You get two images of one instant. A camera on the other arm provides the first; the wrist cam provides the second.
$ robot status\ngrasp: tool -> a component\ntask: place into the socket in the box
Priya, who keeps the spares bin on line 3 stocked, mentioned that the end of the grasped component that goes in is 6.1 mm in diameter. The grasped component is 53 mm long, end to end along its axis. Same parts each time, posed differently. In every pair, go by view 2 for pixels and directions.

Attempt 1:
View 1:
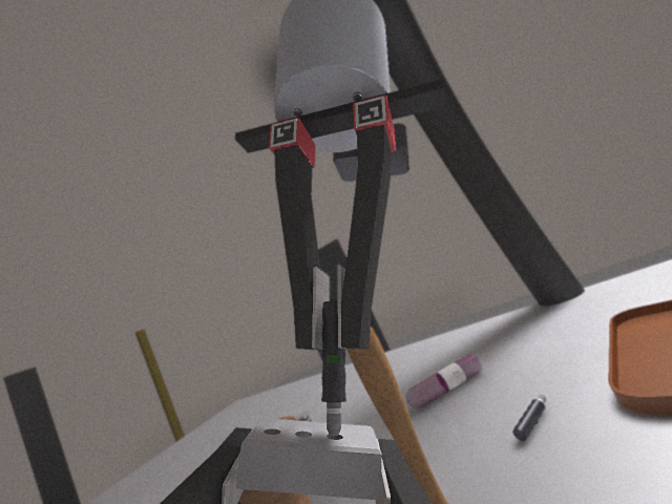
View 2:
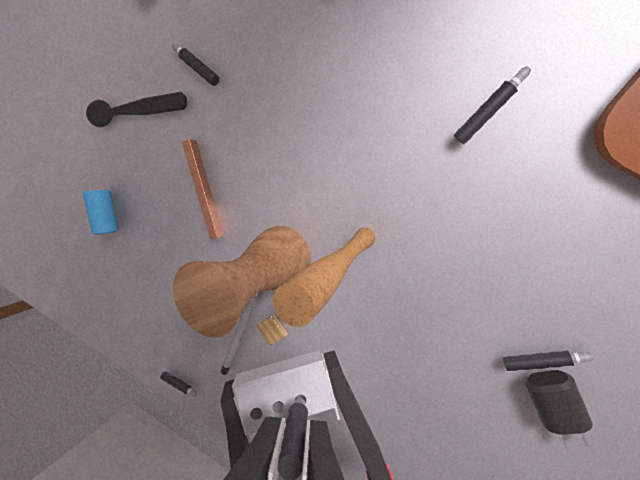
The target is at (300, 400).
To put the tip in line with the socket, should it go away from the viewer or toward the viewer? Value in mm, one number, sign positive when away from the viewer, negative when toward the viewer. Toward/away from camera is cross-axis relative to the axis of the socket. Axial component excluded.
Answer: 0

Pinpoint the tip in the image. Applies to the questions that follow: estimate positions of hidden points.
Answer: (299, 401)

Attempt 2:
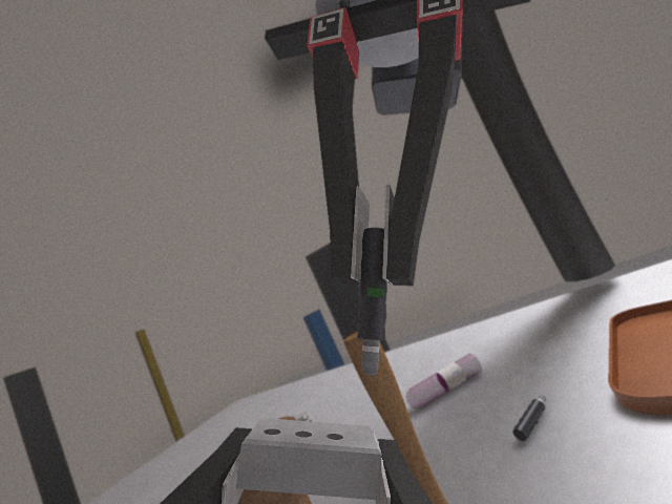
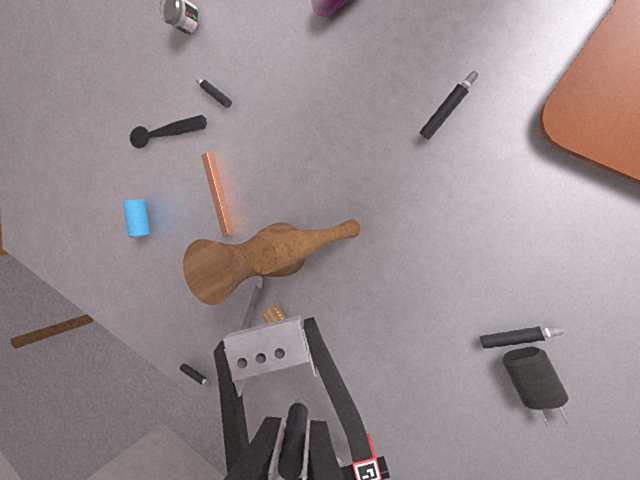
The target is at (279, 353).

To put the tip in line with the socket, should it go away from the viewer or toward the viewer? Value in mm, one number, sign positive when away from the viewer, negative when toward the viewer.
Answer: -13

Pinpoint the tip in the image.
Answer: (299, 401)

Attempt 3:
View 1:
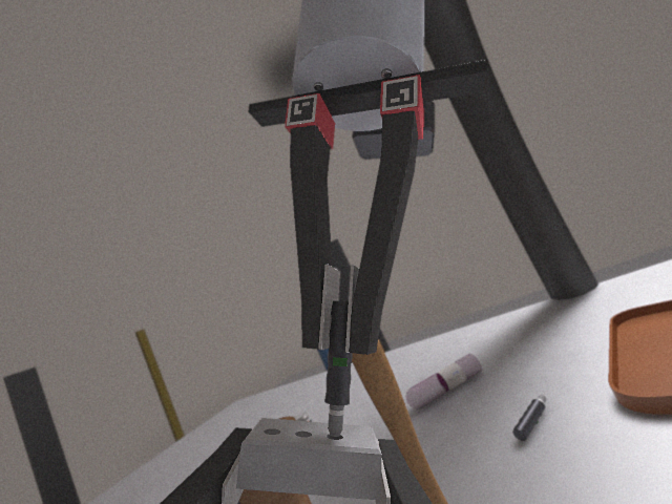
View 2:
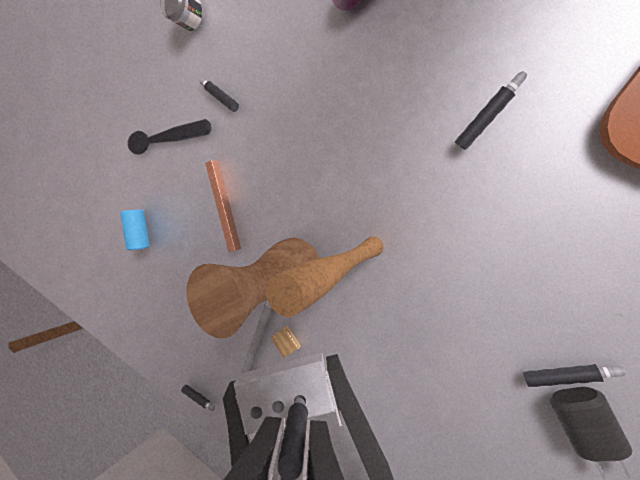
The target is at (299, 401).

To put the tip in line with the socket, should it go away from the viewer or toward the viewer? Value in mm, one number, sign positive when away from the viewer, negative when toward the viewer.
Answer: 0

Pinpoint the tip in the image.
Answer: (299, 401)

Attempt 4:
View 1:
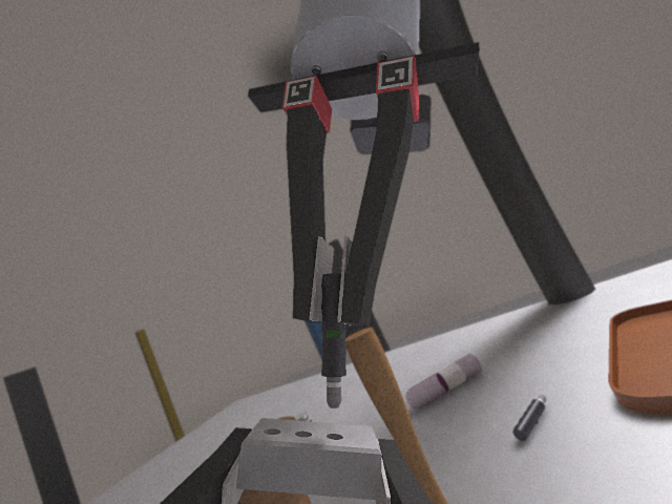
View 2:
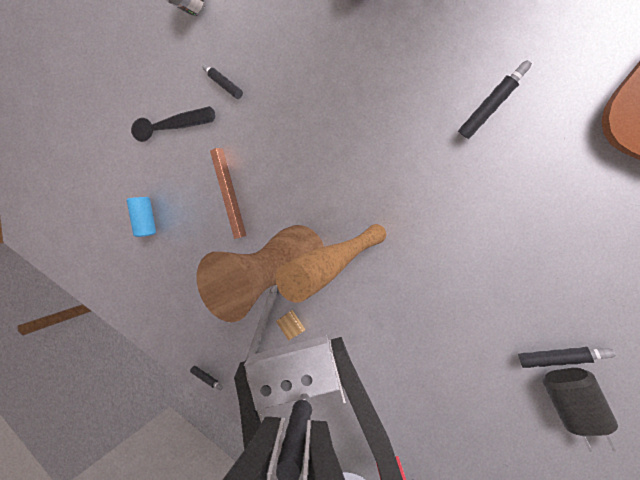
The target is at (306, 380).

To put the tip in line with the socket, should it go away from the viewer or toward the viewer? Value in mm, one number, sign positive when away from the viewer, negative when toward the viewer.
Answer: -4

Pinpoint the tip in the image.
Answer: (305, 396)

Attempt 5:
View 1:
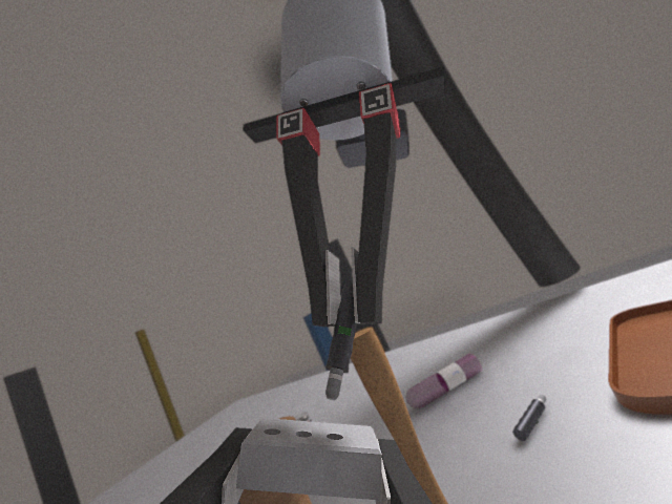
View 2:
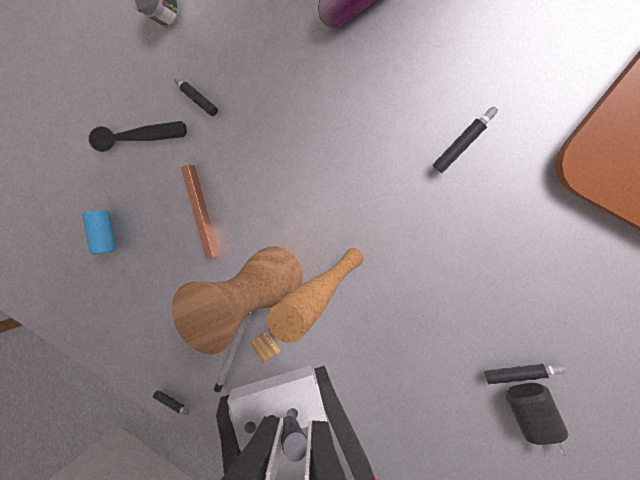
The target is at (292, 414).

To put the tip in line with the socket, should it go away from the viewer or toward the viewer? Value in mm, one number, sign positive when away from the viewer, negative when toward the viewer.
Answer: +2

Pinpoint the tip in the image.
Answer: (287, 423)

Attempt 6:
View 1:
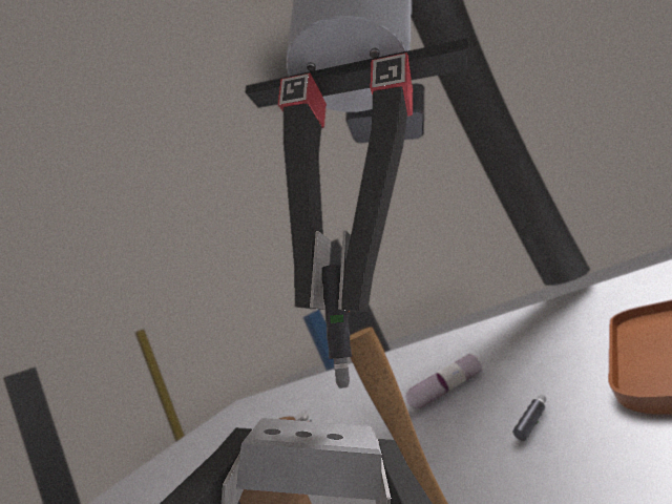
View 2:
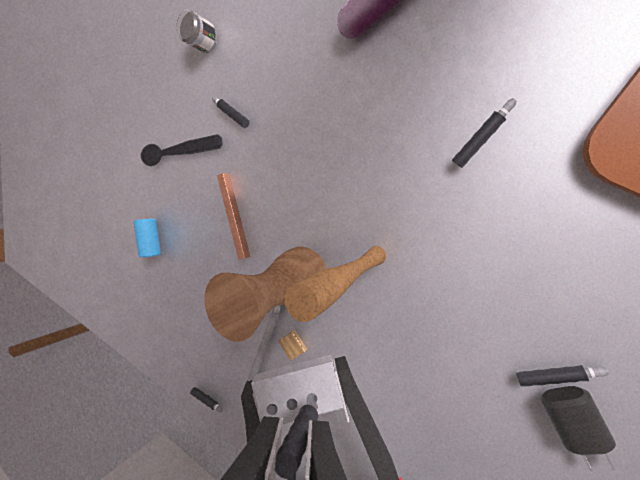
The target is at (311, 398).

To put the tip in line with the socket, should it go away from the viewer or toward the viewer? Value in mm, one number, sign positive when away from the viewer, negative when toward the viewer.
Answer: +5

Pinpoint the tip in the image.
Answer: (313, 404)
